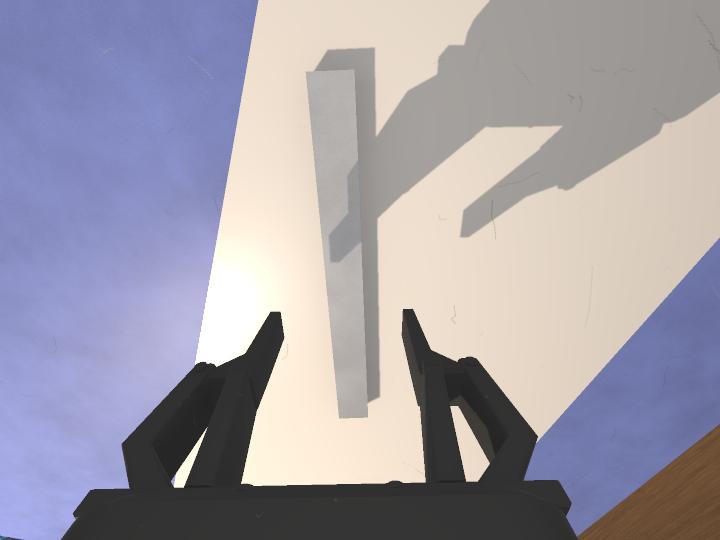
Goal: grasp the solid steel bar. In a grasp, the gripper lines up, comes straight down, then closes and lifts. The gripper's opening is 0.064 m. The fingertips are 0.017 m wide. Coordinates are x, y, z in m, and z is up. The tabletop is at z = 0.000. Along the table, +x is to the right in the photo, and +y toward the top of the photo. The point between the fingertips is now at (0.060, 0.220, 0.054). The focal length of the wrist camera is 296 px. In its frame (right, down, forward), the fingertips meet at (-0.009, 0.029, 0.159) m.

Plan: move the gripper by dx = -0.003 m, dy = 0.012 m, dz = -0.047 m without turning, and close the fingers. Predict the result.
It's held firmly, and lifts cleanly.

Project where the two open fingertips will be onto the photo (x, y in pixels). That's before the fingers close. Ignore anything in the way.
(292, 269) and (388, 267)

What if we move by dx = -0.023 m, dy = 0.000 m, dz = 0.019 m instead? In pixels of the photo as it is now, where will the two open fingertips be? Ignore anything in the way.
(225, 348) and (360, 345)

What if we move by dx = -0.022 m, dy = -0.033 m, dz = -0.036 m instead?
(268, 334) and (360, 333)

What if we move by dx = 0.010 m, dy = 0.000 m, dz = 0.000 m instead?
(301, 325) and (420, 322)

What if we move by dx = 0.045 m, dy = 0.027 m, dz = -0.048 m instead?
(364, 246) and (463, 244)

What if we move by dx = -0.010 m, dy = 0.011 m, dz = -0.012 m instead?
(268, 295) and (383, 293)

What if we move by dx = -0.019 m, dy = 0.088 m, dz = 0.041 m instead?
(151, 152) and (374, 147)

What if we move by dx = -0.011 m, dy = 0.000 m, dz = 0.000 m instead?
(261, 324) and (381, 322)
